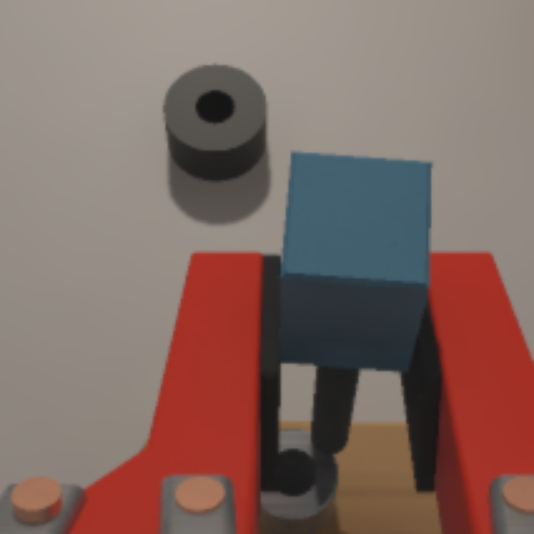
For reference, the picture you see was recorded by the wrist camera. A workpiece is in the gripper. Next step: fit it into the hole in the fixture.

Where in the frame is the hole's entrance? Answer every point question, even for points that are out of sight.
[293, 472]
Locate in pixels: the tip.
[329, 436]
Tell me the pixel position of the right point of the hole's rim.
[317, 475]
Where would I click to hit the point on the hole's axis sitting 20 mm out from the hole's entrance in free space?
[295, 429]
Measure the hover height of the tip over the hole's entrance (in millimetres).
1.1 mm
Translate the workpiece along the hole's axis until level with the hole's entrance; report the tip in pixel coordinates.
[328, 438]
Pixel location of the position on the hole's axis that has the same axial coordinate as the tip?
[293, 470]
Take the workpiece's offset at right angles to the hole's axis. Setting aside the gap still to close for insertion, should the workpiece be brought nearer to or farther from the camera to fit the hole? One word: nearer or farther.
nearer
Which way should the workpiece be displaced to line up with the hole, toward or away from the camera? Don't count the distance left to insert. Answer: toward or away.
toward
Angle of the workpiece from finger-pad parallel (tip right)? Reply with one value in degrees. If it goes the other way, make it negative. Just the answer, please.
-0.8
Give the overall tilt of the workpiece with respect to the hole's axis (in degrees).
0.0°
